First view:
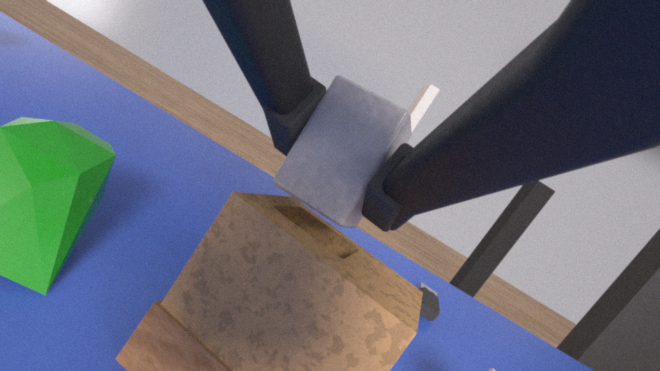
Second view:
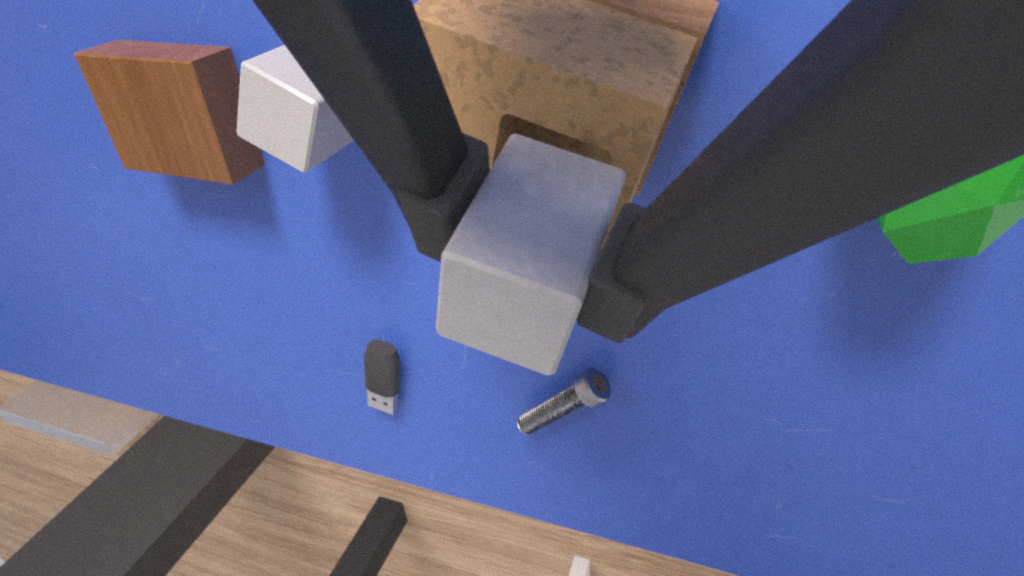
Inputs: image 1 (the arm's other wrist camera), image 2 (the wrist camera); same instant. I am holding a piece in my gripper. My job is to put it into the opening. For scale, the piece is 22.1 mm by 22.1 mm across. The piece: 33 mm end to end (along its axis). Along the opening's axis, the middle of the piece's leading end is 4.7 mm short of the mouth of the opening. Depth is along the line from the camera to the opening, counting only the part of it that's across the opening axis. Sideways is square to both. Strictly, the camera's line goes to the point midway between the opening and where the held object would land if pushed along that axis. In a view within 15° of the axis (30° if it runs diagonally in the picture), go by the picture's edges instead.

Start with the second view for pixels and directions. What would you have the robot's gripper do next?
Swing the piece's tail end 5° left and 4° towards the camera, pivoting on its leading end. Shift the piece 4 mm left and 2 mm away from the camera. Then slide it straight in.
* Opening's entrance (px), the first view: [319, 229]
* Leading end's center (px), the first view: [315, 207]
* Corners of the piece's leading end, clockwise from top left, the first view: [272, 183], [296, 192], [353, 228], [339, 226]
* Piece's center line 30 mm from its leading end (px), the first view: [372, 114]
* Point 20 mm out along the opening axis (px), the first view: [359, 169]
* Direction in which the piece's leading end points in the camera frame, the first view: [-0.52, 0.86, 0.01]
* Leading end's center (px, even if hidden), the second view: [557, 194]
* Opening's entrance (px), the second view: [544, 180]
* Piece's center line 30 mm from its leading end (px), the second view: [506, 308]
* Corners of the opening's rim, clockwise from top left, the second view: [502, 111], [614, 153], [583, 242], [485, 203]
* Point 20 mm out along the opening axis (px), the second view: [507, 238]
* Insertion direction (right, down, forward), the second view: [0.37, -0.64, 0.67]
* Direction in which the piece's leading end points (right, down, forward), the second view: [0.32, -0.71, 0.62]
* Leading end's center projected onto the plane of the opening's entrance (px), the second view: [564, 181]
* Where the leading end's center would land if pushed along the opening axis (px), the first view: [306, 221]
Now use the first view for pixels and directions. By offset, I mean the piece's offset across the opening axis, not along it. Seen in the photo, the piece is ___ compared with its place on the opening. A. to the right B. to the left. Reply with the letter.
B
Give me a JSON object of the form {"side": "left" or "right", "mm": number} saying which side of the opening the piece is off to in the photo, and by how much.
{"side": "left", "mm": 4}
